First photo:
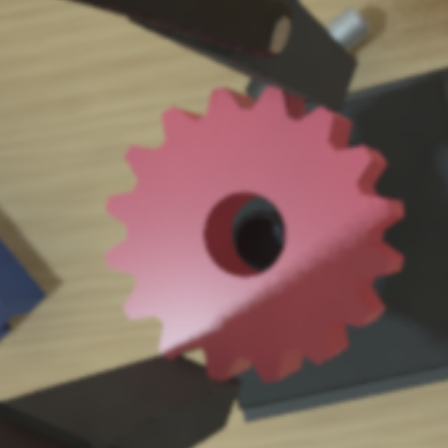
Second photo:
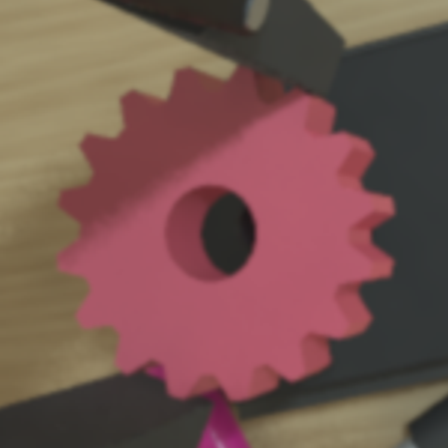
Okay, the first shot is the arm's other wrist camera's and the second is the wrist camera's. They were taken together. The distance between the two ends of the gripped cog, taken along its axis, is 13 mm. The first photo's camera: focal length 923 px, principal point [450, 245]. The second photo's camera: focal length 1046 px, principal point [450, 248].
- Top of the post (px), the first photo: [259, 242]
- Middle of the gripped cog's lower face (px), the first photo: [269, 233]
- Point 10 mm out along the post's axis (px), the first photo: [238, 242]
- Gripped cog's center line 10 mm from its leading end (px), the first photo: [250, 234]
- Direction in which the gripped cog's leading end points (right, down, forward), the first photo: [0.12, -0.02, 0.99]
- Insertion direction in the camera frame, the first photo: [0.15, -0.01, 0.99]
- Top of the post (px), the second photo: [266, 224]
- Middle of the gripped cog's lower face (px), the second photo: [243, 234]
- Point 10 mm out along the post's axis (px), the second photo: [245, 224]
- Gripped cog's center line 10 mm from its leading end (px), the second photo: [218, 233]
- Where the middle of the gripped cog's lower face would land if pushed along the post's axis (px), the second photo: [248, 234]
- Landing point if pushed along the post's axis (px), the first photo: [274, 233]
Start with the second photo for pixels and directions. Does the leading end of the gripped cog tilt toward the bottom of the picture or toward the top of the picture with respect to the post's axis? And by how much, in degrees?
0°
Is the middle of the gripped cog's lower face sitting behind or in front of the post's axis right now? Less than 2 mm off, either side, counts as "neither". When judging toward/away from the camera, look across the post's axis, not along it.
Behind
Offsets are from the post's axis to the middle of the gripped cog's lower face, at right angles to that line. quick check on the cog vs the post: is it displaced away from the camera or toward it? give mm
away from the camera, 3.0 mm
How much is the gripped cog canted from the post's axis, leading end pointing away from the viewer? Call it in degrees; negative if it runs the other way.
-1
